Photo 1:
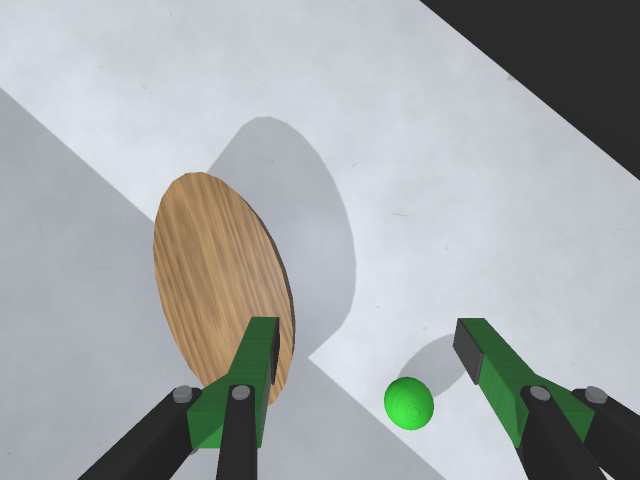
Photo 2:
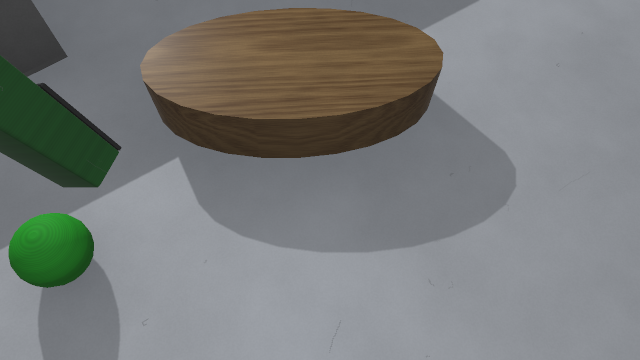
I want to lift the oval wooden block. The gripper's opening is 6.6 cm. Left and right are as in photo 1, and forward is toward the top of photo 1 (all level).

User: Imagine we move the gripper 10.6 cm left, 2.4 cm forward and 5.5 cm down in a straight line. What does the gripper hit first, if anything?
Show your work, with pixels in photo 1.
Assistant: Path of the gripper's tip: (367, 331) to (153, 267)
Height above the table: 10.4 cm to 4.9 cm
Nothing is in the way.
Answer: Nothing
